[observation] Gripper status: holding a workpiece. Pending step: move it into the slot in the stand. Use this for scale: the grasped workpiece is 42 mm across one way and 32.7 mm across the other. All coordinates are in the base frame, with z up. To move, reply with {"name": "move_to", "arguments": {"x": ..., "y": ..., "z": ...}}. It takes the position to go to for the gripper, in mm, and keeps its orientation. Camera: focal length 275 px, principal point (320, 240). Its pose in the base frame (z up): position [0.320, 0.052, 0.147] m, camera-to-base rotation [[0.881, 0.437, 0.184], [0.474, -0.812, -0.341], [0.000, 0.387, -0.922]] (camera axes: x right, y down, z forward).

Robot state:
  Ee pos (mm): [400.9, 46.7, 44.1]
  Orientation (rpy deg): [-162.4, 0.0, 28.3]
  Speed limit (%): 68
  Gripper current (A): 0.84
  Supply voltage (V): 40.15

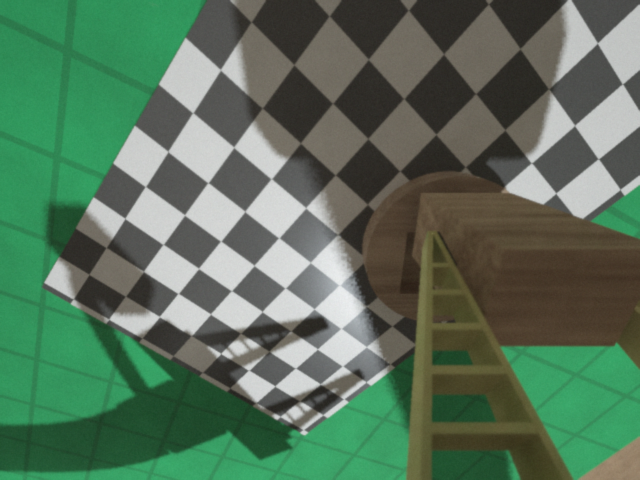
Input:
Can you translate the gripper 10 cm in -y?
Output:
{"name": "move_to", "arguments": {"x": 400.9, "y": -53.3, "z": 44.1}}
